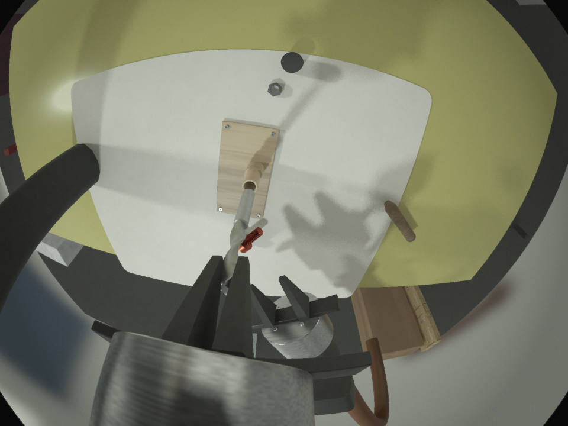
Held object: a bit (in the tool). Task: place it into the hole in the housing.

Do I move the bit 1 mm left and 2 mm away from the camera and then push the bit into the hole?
Not yet. Swing the bit's back end 2.5° towards the camera, pivoting on its leading end. Then make that move, and slide it straight in.

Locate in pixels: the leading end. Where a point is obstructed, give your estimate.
(248, 193)

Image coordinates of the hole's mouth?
(249, 187)

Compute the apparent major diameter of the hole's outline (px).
12 px

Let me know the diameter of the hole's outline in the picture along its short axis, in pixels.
10 px

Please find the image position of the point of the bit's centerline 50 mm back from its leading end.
(238, 233)

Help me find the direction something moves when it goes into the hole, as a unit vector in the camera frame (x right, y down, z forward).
[0.00, -0.56, 0.83]

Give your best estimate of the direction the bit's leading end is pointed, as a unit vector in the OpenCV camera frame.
[0.00, -0.60, 0.80]

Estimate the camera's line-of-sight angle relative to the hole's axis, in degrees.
28.4°

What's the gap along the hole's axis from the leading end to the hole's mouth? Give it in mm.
15 mm

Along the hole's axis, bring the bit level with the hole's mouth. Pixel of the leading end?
(251, 185)

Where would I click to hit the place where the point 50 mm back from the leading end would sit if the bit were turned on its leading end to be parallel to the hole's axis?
(238, 230)
